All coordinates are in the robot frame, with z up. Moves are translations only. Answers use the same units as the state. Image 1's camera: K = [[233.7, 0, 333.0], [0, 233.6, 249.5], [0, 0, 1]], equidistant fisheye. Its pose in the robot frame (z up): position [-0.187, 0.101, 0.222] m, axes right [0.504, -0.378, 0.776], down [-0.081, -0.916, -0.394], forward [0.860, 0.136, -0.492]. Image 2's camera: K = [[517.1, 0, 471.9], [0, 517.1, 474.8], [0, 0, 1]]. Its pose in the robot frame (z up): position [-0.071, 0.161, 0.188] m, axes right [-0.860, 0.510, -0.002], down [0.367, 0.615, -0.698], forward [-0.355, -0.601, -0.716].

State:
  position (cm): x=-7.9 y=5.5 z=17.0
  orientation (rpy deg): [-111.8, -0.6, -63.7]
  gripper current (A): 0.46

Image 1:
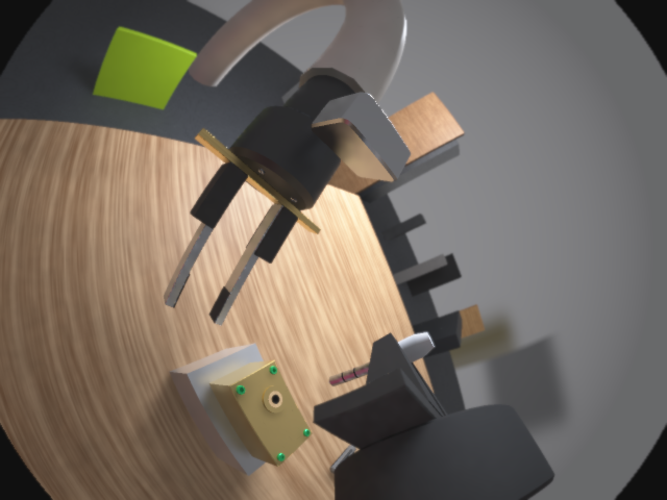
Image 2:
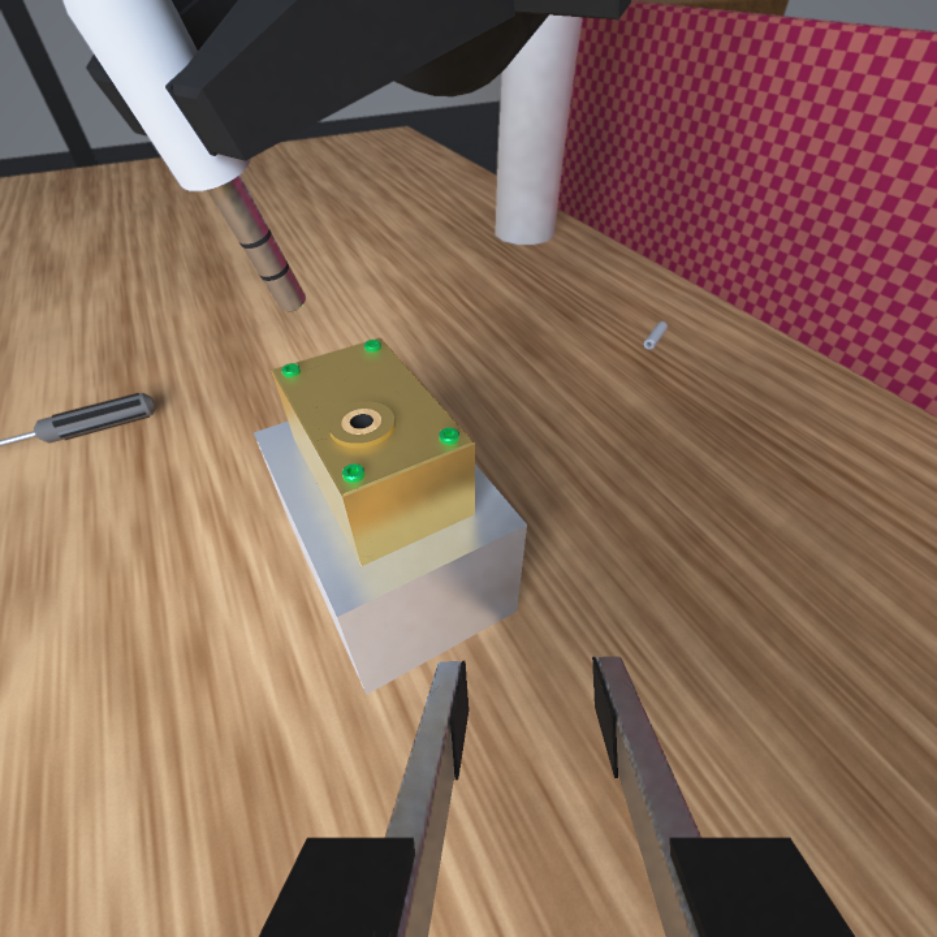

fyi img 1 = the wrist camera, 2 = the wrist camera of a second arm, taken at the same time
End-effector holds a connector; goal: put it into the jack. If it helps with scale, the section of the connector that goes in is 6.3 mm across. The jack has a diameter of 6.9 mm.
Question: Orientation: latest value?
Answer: [-111.8, -0.6, -63.7]
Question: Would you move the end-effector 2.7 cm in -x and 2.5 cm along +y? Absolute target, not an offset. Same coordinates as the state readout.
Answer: x=-10.6 y=8.0 z=17.0
